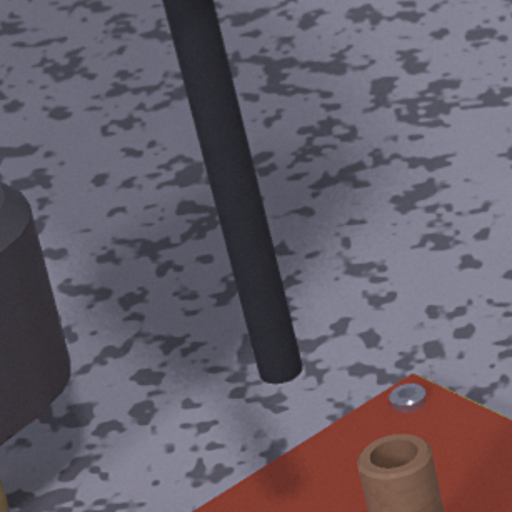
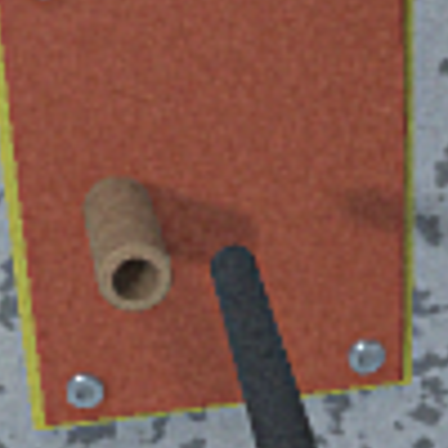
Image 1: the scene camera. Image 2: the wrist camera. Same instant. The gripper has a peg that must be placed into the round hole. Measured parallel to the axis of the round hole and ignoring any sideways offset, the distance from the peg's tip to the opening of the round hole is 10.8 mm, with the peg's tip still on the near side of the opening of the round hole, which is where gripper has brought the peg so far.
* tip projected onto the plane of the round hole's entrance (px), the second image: (215, 221)

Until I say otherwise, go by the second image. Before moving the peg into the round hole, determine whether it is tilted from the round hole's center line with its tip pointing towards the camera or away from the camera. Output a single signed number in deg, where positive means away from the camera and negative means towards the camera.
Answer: 2

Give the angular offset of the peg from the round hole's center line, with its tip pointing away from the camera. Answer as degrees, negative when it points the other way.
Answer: 2
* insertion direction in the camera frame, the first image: [0.14, 0.83, 0.53]
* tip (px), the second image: (233, 266)
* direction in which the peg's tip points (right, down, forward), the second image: [-0.03, -0.42, 0.91]
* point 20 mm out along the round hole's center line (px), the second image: (159, 373)
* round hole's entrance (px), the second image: (135, 279)
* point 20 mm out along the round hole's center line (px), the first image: (359, 298)
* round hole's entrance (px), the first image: (393, 453)
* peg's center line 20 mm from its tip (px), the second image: (261, 361)
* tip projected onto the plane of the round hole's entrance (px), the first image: (301, 452)

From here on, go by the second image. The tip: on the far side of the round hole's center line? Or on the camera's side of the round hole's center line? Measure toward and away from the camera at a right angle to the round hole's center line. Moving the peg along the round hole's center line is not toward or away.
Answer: camera's side

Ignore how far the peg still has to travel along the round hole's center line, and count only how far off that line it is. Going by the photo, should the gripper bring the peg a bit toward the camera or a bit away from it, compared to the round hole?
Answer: A bit away from the camera, 3.8 mm.

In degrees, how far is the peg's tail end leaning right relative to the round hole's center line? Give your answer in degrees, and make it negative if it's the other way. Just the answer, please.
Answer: -2

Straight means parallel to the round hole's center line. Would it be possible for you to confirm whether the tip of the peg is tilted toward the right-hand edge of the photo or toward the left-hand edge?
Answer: It is tilted toward the right-hand edge.
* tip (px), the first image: (281, 370)

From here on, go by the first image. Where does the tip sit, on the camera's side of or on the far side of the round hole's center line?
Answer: far side

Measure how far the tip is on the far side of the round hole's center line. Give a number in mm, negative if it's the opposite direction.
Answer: 4.5

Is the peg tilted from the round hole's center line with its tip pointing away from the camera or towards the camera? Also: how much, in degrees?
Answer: 3° away
